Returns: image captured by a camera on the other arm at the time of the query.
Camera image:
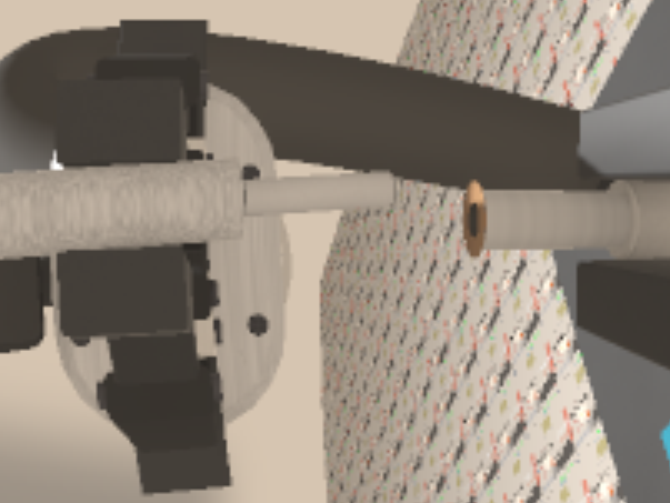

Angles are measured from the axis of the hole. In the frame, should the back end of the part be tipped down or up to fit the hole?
up

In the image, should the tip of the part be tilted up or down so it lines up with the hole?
down

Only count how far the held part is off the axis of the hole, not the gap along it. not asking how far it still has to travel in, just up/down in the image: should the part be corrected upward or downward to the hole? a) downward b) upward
a

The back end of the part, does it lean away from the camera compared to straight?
No

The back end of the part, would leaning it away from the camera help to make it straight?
Yes

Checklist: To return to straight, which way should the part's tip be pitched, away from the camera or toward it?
The tip should be pitched 6° toward the camera.
